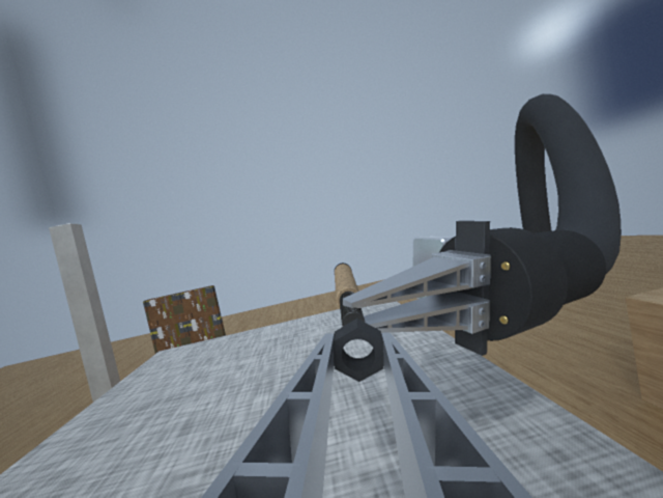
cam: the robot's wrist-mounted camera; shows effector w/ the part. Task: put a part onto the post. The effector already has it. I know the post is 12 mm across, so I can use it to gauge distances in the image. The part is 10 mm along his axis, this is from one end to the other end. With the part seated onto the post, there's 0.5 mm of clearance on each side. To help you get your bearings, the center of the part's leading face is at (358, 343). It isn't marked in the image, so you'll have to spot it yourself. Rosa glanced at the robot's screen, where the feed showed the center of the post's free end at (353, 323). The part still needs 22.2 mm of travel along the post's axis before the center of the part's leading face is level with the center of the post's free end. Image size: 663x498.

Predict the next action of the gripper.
Tilt the part's rear end 5 degrees right, pivoting on its leading end. Then guide it straight on.
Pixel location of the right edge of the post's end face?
(364, 321)
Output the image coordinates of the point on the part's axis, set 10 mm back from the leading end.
(358, 355)
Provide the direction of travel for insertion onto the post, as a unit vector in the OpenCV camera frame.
[0.00, -0.13, 0.99]
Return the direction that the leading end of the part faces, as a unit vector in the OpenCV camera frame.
[0.08, -0.14, 0.99]
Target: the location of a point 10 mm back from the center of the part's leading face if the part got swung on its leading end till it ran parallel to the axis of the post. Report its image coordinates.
(360, 354)
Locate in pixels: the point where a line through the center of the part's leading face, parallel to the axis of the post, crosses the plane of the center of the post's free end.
(353, 323)
